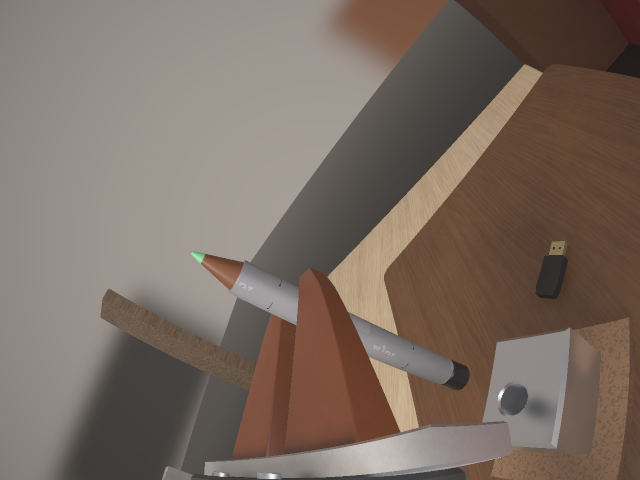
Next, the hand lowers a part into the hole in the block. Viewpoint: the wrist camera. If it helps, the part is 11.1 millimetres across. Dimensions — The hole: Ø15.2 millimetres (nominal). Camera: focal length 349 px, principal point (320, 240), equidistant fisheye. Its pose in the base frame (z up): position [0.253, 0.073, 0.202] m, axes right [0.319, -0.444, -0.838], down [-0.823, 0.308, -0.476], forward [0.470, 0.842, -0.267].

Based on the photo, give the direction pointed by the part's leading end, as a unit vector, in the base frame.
[0.01, -0.01, -1.00]
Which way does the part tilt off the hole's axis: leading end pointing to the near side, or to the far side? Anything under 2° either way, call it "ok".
ok
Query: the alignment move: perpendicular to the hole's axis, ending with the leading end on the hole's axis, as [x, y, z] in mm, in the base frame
[-2.1, -6.7, 0.0]
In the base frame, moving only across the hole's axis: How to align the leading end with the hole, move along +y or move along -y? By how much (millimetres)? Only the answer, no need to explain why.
-y, 6.7 mm
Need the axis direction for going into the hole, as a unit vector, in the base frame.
[0.00, 0.00, -1.00]
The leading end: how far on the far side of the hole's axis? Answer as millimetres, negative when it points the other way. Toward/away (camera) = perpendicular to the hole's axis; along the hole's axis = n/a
7.0
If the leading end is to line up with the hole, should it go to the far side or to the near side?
Near side
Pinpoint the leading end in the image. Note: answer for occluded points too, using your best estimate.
(460, 378)
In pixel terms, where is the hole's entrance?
(512, 399)
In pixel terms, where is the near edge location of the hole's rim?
(524, 403)
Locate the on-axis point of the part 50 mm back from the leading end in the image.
(366, 338)
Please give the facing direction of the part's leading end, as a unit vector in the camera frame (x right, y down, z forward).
[0.84, 0.47, 0.26]
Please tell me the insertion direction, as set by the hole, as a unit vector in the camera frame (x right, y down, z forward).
[0.84, 0.48, 0.27]
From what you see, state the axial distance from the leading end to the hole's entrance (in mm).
32.2 mm
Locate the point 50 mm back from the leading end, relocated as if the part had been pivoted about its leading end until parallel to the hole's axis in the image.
(367, 337)
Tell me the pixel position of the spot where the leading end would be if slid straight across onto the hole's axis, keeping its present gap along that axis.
(472, 382)
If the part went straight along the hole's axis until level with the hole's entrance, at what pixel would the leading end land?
(501, 394)
